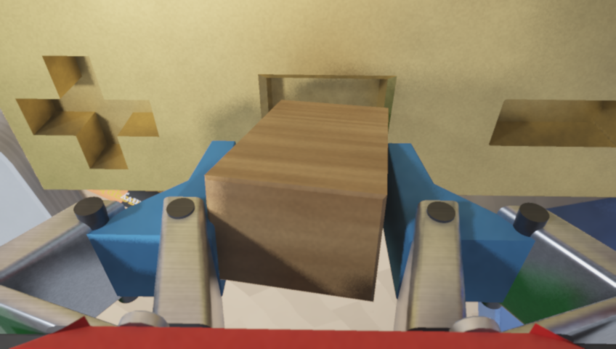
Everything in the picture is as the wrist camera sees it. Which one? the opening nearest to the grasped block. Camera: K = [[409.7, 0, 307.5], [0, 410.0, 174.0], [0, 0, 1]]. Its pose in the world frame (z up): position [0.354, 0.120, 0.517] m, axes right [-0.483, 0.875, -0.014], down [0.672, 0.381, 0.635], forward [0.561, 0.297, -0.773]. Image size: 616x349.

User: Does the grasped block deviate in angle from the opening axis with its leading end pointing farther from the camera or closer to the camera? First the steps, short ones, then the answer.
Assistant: If it were straight, the grasped block would be seen about 35° from end-on
It's seen about 20° from end-on
Its rear end leans 35 - 20 = 15° closer to the camera, so its leading end points farther from the camera
So: farther
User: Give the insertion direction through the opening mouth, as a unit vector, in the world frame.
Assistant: [0.00, 0.00, -1.00]
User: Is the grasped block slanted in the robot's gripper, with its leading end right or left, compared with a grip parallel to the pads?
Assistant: right
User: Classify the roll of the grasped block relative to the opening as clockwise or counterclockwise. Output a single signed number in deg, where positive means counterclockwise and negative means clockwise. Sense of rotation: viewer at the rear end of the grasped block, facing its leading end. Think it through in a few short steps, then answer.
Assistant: Across its leading end, its midline runs from x=283, y=134 to x=382, y=143
Matched to the opening, that would run from x=283, y=134 to x=382, y=143
So it's rolled about 0°
So: 0
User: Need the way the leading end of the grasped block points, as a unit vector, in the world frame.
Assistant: [0.15, 0.27, -0.95]
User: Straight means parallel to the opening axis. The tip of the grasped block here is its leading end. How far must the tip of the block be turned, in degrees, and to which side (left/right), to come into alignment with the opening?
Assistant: 8 degrees, left
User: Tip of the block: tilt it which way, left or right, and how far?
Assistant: 8° to the left
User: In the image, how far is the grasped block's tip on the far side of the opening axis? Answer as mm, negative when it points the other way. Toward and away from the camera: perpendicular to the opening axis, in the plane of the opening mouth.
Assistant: 0.4
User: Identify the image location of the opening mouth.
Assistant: x=325, y=121
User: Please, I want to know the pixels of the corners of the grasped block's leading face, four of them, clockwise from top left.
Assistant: x=283, y=101, x=385, y=109, x=378, y=175, x=283, y=166
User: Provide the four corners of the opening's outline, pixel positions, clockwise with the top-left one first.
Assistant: x=265, y=80, x=388, y=82, x=378, y=156, x=270, y=155
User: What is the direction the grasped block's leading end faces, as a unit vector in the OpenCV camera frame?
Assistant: [0.18, -0.40, 0.90]
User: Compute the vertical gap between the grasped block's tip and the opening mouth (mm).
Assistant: 9.1
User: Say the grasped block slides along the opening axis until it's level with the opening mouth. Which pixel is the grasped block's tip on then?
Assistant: x=330, y=122
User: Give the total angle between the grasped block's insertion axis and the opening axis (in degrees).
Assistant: 18
